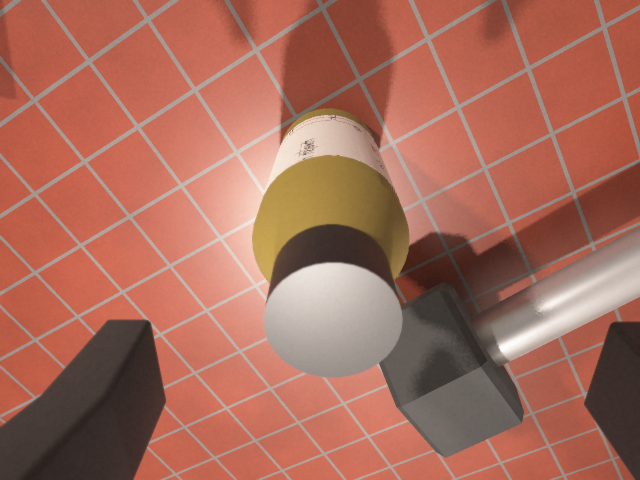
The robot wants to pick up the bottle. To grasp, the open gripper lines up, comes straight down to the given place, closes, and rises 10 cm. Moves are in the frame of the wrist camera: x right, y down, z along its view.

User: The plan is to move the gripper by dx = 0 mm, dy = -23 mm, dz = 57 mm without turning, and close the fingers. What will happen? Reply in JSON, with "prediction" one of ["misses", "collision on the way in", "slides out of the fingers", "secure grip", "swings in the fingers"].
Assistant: {"prediction": "secure grip"}

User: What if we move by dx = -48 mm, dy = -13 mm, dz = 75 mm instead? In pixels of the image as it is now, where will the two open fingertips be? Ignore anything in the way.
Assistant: (95, 270) and (329, 271)

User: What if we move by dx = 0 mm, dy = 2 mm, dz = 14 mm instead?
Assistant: (181, 357) and (557, 359)

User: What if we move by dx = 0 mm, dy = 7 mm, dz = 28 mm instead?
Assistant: (198, 362) and (528, 363)
